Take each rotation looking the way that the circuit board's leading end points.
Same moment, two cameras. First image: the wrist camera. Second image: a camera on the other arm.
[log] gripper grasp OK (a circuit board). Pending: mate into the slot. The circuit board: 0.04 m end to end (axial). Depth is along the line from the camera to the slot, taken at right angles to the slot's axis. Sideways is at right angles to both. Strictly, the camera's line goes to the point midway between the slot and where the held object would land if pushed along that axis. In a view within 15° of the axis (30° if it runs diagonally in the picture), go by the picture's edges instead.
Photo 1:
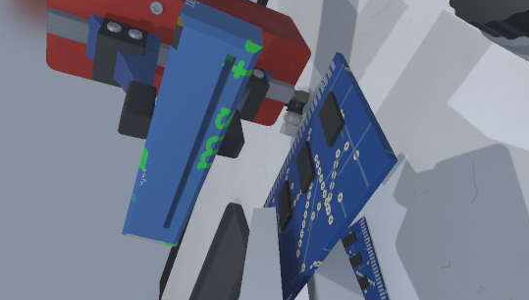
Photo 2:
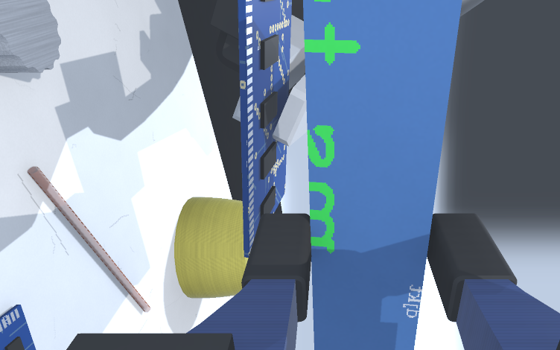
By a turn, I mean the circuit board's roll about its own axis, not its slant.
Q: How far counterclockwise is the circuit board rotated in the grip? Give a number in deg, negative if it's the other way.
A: -21
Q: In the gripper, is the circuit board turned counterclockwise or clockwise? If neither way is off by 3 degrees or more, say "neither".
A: clockwise
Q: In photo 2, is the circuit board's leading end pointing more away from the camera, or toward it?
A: toward
